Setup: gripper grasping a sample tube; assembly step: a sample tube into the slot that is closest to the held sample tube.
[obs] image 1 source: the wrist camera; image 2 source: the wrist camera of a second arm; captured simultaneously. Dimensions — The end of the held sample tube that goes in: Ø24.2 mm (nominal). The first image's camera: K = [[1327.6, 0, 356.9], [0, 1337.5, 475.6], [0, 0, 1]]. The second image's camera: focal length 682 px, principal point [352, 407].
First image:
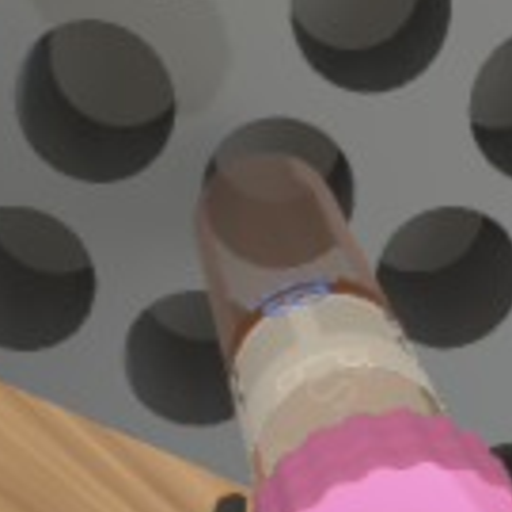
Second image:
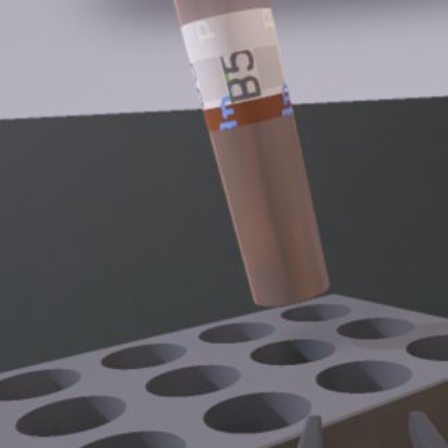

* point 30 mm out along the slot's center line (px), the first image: [282, 244]
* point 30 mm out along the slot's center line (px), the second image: [283, 257]

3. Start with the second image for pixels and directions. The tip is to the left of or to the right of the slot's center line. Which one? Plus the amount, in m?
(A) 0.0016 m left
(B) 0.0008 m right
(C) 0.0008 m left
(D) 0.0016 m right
D

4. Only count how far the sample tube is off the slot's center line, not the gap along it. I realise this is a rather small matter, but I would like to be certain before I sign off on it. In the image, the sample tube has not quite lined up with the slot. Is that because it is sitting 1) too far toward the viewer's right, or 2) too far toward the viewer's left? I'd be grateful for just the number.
1
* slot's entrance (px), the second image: [293, 351]
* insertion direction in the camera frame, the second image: [0.06, 0.92, 0.38]

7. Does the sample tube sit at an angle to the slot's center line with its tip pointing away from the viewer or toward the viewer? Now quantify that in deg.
4° away

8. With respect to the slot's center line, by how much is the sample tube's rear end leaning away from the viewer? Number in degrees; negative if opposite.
-4
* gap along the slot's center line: 0.0178 m
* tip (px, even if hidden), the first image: [264, 221]
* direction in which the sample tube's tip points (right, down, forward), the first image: [-0.19, -0.52, 0.83]
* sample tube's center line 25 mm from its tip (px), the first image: [287, 281]
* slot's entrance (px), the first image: [278, 194]
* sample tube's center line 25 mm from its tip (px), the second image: [273, 215]
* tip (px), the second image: [292, 295]
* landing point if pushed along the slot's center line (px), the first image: [263, 193]

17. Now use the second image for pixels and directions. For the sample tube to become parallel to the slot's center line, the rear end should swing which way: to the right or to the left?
right

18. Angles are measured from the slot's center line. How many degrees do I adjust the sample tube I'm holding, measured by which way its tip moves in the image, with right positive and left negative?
-8°

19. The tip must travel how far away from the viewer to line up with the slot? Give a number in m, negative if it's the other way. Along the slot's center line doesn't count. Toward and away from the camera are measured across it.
-0.0022
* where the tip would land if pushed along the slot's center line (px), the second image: [297, 349]

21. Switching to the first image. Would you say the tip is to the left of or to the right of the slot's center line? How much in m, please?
0.0027 m left

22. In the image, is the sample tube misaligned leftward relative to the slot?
Yes
